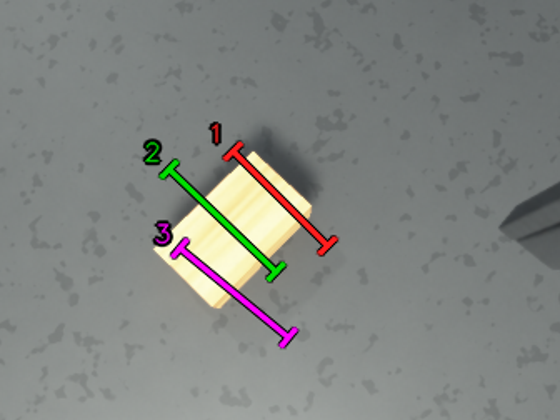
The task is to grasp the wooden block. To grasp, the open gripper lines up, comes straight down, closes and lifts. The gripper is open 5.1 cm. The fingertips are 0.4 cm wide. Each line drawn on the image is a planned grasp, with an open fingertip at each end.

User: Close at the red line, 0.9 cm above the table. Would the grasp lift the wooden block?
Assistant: Yes
